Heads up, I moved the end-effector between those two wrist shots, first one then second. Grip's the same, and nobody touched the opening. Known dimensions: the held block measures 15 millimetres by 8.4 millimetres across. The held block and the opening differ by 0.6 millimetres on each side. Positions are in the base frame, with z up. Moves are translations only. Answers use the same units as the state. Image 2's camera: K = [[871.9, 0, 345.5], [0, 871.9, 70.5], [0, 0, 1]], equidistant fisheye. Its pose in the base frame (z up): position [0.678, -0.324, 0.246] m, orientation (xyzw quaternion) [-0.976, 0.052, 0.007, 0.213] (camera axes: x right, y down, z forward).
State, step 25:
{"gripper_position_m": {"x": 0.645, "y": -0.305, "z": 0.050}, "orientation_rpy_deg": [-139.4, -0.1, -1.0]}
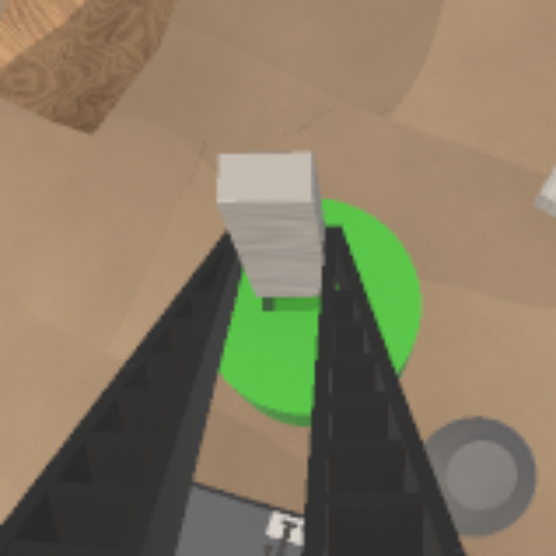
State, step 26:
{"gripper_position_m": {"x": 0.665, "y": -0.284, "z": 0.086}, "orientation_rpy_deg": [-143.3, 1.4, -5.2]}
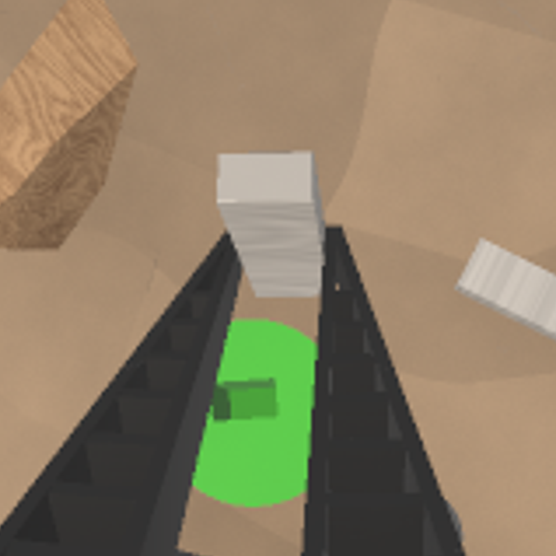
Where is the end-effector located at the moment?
{"x": 0.665, "y": -0.284, "z": 0.086}

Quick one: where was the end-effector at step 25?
{"x": 0.645, "y": -0.305, "z": 0.050}
